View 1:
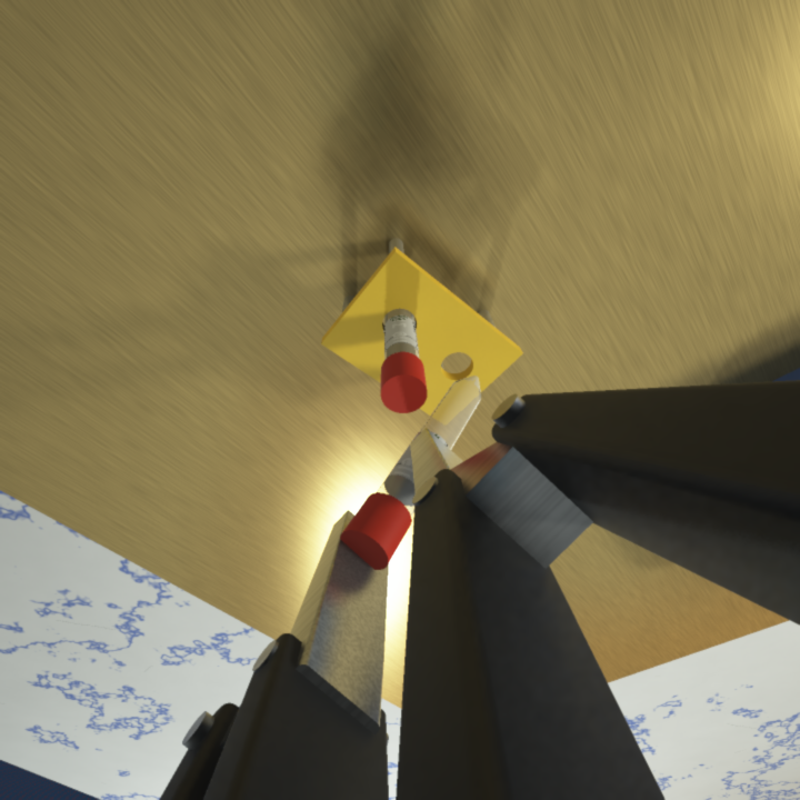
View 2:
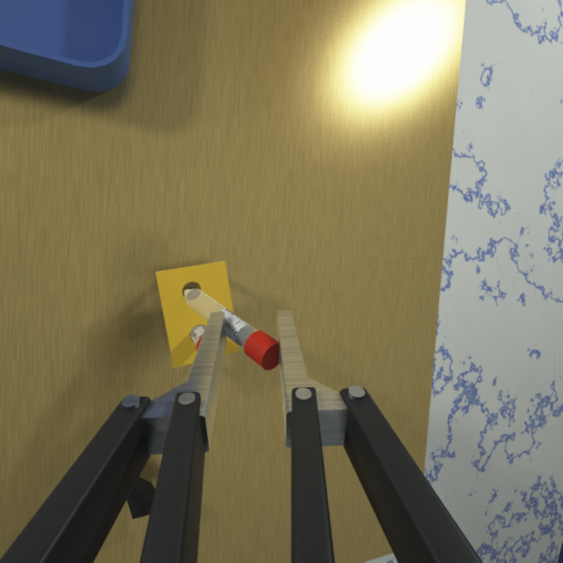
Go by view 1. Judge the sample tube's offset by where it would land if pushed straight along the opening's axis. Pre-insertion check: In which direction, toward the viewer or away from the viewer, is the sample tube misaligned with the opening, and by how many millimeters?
Toward the viewer, 0.9 mm

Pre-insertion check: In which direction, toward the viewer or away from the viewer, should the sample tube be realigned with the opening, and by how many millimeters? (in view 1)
Away from the viewer, 0.9 mm

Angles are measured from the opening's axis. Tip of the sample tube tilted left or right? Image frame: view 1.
Right

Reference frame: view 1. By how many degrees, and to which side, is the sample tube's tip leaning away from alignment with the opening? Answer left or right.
27 degrees, right

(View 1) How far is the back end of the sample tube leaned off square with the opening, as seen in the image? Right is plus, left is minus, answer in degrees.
-27°

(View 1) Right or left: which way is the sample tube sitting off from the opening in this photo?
right

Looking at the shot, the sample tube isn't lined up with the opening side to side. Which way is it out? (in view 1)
Right
